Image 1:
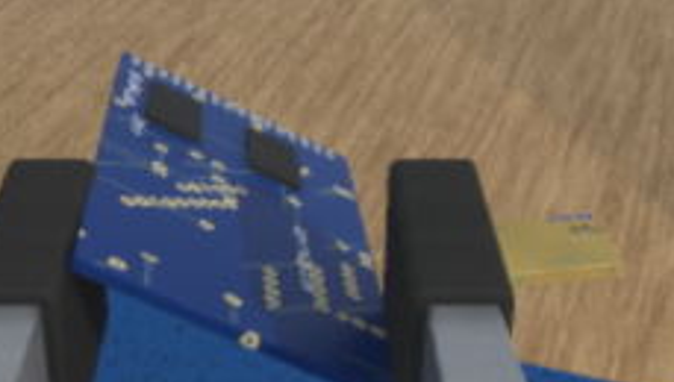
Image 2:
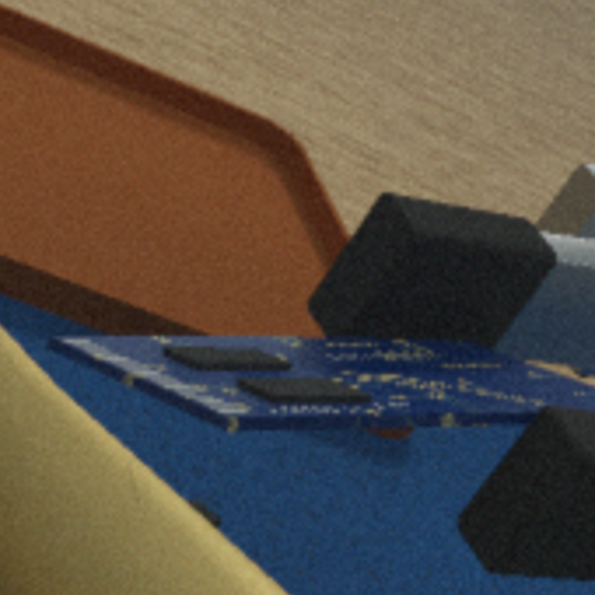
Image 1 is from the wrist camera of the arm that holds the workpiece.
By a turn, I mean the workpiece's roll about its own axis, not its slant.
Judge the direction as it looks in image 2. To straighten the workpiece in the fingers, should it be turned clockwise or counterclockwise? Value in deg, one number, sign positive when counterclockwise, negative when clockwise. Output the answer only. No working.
-27.8
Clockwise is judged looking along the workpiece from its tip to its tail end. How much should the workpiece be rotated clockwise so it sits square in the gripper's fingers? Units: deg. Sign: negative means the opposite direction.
27.8
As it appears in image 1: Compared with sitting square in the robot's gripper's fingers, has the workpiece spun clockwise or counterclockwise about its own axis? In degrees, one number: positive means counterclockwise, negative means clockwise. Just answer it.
-27.8
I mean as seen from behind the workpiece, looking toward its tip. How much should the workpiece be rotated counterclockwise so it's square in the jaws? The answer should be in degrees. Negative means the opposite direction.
27.8
